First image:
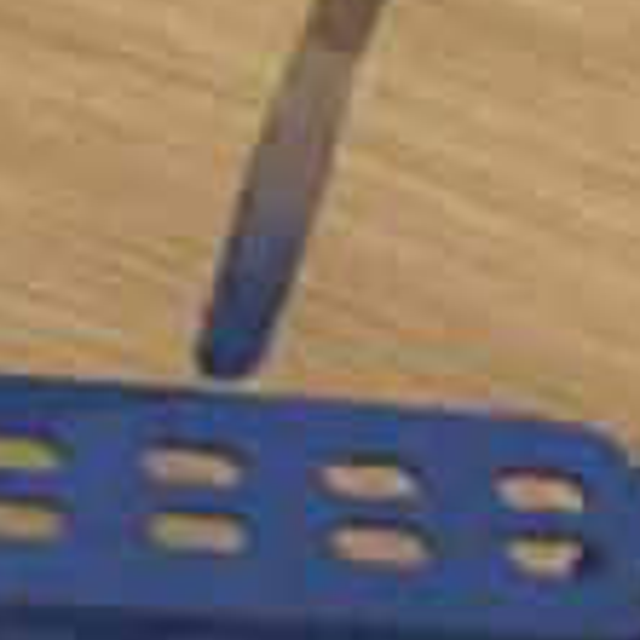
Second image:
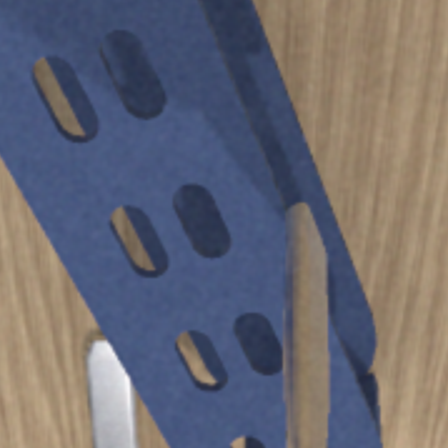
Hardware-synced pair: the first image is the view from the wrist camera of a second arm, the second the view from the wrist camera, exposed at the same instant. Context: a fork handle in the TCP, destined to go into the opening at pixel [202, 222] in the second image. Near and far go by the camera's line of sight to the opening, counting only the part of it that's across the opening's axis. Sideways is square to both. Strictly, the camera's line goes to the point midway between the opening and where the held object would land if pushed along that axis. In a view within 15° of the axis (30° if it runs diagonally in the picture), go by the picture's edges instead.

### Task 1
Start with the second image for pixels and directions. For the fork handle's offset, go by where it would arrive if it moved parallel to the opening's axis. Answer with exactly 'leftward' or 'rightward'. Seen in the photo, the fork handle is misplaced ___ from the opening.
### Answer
rightward
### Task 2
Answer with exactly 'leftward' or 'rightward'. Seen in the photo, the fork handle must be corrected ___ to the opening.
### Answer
leftward
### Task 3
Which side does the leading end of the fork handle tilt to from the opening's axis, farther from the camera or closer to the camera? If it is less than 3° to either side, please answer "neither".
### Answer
neither
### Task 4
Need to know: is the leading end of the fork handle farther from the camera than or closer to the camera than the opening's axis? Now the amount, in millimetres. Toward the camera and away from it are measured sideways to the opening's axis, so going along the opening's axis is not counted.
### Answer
1.5 mm closer
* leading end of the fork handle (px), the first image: (222, 374)
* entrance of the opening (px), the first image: (194, 461)
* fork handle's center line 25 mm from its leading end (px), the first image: (267, 235)
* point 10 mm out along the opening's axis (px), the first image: (211, 408)
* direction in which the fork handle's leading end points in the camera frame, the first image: [-0.06, 0.58, 0.82]
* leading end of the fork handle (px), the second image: (306, 220)
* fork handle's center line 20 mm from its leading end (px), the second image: (306, 301)
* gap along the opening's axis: 0.2 mm
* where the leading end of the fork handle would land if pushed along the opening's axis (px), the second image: (306, 219)
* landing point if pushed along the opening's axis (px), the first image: (221, 375)
